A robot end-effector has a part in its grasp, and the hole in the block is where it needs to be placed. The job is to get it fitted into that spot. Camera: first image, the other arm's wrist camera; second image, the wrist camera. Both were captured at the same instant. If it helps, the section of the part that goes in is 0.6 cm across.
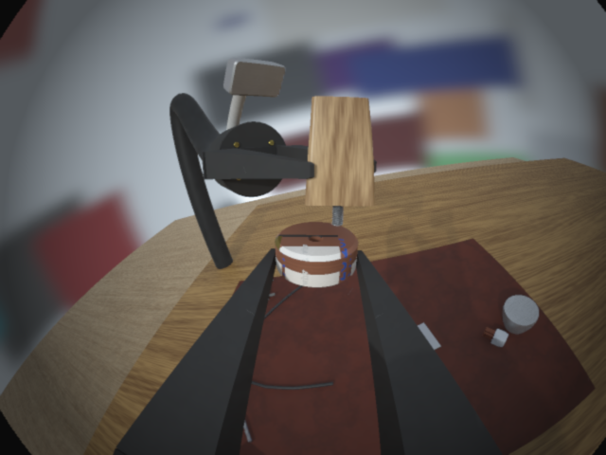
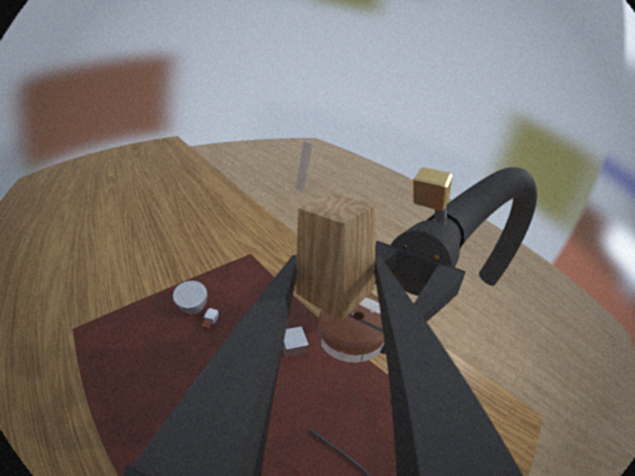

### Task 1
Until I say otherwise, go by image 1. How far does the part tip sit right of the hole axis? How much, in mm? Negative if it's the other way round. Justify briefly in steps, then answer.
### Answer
Tip at [337, 224], hole at [315, 238]
Gap along the axis ≈ 4.6 mm
Pushed straight in, it lands at [337, 232]
Its miss has a component of 21.3 px right
Scale that way ≈ 1.91 px/mm
Offset = 21.3 / 1.91 = 11.2 mm
So: 11.2
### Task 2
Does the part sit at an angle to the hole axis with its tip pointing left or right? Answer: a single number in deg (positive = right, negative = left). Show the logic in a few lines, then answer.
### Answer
Tip at [337, 224]
50 mm back along its center line: [338, 127]
If it were straight, that would be at [341, 127]
The difference has a component of 2.1 px left
At about 2.07 px/mm, that's 2.1 / 2.07 = 1.0 mm
Its rear end leans asin(1.0 / 50) = 1° that way, so its tip points right
So: 1
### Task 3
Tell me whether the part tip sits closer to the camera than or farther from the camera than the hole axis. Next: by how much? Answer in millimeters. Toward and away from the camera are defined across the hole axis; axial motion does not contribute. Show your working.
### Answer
Image 1: tip at [337, 224], hole at [315, 238]
Image 2: tip at [335, 308], hole at [358, 315]
Let g be the gap along the axis, d the offset away from image 1's camera, and s the offset to the right in image 1
s ≈ 11.1 mm
In image 1 it looks 7.5 mm out along the axis: 0.9 g + 0.44 d - 0.02 s = 7.5
In image 2 it looks 2.3 mm out along the axis: 0.72 g - 0.6 d + 0.36 s = 2.3
Solving: g = 4.5 mm, d = 8.3 mm
So: 8.3 mm farther
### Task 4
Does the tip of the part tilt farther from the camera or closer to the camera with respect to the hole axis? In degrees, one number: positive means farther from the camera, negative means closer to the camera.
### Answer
-3
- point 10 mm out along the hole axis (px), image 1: [315, 219]
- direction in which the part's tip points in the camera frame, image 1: [0.01, 0.94, 0.34]
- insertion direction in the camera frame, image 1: [-0.01, 0.92, 0.39]
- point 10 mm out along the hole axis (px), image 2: [359, 303]
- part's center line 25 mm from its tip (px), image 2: [336, 275]
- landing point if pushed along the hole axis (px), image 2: [334, 314]
